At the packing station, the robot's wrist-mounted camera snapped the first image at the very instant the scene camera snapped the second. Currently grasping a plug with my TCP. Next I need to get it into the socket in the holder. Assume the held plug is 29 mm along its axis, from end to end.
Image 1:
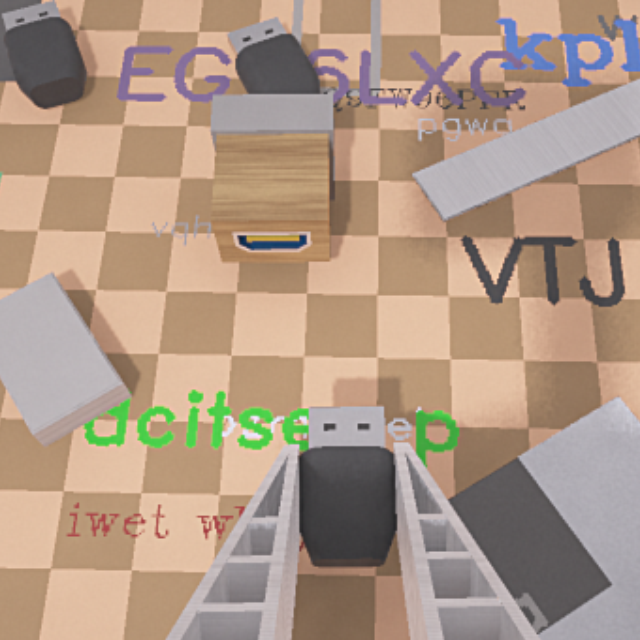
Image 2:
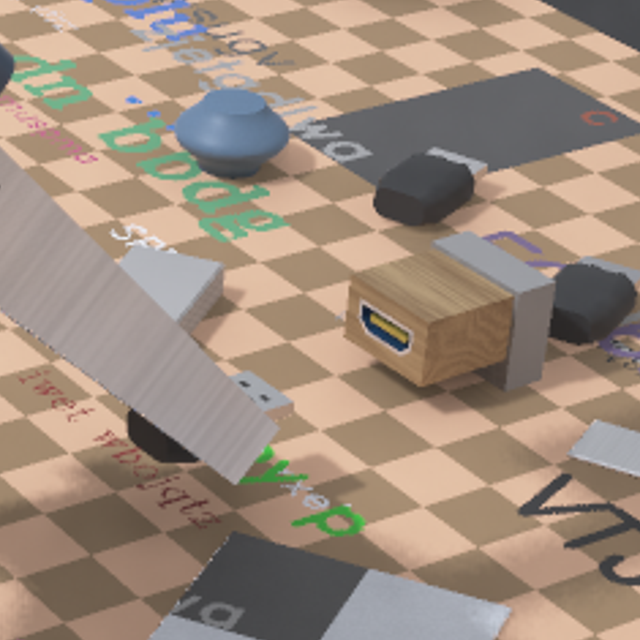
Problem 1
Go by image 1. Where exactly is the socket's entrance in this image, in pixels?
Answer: (272, 242)

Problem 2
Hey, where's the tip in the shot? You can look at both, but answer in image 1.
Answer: (346, 410)

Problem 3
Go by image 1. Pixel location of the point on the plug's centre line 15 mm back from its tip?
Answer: (347, 486)

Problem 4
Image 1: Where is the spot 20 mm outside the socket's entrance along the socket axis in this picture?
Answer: (270, 324)

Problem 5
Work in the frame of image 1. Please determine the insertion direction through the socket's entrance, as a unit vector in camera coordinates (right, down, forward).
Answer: [-0.01, -0.94, 0.35]

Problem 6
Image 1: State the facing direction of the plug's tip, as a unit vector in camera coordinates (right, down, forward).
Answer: [-0.01, -0.94, 0.35]

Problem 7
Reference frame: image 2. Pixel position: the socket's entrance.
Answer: (385, 330)

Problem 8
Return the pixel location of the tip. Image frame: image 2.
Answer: (271, 395)

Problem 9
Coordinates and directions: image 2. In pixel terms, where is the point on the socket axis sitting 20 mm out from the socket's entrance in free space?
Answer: (307, 354)

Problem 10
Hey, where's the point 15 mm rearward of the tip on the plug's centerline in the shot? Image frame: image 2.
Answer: (208, 416)

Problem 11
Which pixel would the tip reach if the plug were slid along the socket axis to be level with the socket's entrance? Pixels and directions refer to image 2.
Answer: (438, 342)

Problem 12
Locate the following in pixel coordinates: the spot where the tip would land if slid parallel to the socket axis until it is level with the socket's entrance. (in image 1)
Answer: (344, 228)

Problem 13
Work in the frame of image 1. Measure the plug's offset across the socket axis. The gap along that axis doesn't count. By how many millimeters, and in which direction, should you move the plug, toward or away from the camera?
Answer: 5.2 mm away from the camera

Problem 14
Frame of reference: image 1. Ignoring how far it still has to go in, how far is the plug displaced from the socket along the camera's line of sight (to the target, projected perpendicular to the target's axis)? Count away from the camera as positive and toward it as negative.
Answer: -5.2 mm
